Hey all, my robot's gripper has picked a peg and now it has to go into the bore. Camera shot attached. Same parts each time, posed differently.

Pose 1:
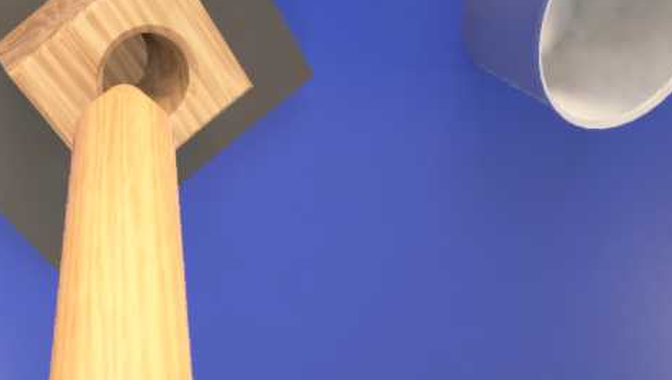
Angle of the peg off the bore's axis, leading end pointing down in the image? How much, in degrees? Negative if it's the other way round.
-22

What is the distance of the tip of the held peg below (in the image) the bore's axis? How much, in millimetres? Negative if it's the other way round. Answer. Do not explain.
4
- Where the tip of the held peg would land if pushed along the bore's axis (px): (119, 98)

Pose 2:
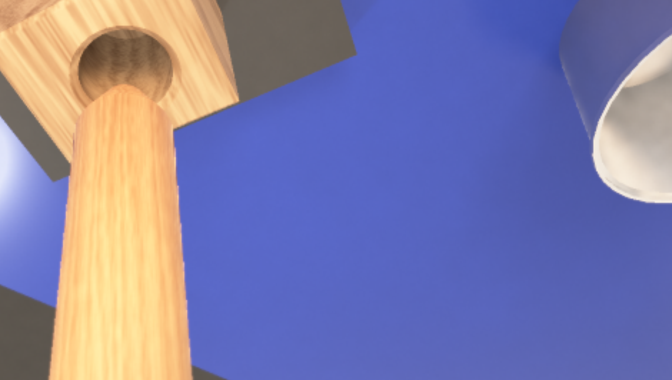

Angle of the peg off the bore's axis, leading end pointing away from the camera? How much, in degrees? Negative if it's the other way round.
0

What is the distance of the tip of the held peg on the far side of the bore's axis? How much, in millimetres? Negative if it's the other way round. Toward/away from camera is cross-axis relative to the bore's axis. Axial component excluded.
5
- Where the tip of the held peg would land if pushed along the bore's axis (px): (124, 97)

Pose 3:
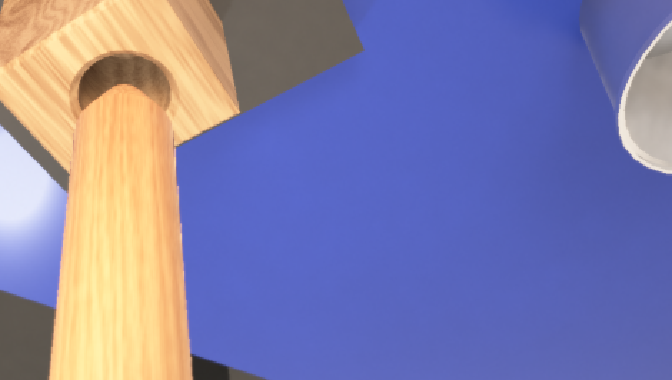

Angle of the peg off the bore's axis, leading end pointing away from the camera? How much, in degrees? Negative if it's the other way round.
0

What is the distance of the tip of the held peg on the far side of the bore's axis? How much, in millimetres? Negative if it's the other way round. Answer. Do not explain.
0
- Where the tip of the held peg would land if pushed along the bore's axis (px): (124, 100)
